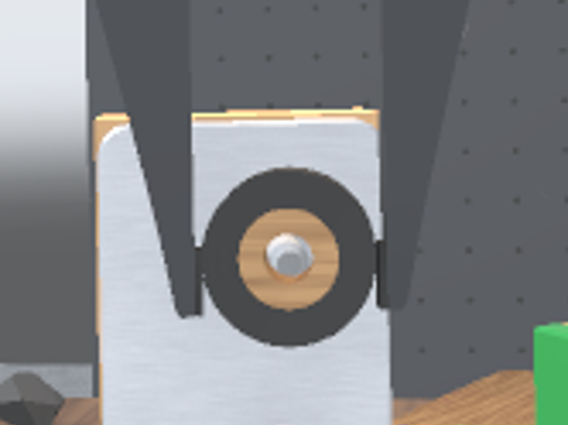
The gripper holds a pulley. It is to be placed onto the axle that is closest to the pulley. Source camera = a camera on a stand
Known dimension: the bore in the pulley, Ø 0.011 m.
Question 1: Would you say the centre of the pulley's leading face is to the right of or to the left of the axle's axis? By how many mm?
Right, 0.1 mm
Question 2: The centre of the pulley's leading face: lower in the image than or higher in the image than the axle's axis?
Higher
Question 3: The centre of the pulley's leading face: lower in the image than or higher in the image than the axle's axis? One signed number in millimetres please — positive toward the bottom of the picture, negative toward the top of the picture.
-3.3
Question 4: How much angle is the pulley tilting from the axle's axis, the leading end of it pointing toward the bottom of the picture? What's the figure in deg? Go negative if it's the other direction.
-1
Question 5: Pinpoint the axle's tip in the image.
(289, 264)
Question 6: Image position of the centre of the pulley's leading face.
(291, 251)
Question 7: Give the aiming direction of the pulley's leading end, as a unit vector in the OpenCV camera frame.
[0.05, 0.03, 1.00]
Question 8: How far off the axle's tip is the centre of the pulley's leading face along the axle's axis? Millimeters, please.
Unclear from nearly end-on: probably 0 to 19 mm. A side view would help.
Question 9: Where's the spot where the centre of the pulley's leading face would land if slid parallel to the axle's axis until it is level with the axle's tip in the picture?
(289, 250)
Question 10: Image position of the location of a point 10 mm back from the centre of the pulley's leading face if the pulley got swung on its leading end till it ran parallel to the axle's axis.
(295, 257)
